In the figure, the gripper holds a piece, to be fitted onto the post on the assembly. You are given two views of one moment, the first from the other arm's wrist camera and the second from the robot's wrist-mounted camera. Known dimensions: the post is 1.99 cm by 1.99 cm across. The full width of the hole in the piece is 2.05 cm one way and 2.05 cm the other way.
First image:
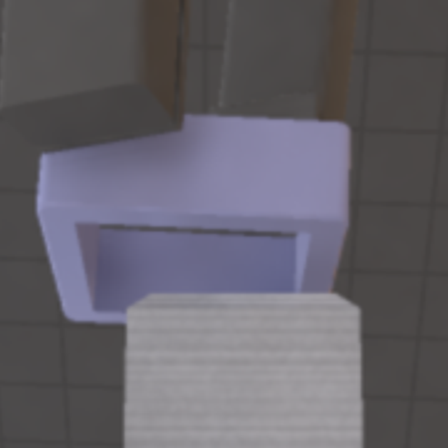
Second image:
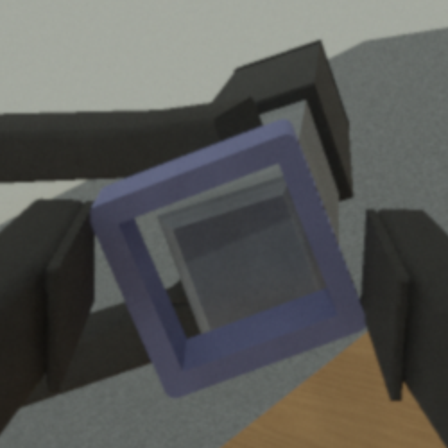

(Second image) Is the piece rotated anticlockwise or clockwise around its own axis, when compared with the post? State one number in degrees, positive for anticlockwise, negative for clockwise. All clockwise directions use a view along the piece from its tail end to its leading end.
2
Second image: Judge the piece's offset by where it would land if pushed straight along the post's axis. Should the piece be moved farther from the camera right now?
Yes
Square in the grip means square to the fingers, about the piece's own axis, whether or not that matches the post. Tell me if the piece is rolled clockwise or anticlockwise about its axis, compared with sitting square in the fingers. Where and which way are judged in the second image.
Anticlockwise
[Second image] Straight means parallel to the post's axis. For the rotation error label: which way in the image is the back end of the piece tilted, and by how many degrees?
Right, 6°
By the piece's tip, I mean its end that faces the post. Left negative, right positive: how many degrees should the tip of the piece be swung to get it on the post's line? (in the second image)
6°
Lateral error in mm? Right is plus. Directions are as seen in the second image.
-2.9 mm
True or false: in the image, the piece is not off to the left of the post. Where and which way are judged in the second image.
False
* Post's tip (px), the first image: (243, 318)
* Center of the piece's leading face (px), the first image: (193, 275)
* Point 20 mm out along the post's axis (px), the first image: (243, 121)
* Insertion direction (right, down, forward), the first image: [0.00, 0.97, -0.23]
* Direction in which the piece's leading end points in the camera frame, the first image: [-0.04, 0.95, -0.32]
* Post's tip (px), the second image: (246, 265)
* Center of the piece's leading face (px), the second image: (230, 244)
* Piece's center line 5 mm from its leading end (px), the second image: (229, 257)
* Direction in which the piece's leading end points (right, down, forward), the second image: [-0.01, -0.19, 0.98]
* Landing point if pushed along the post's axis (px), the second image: (233, 234)
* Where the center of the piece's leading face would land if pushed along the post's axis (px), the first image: (193, 318)
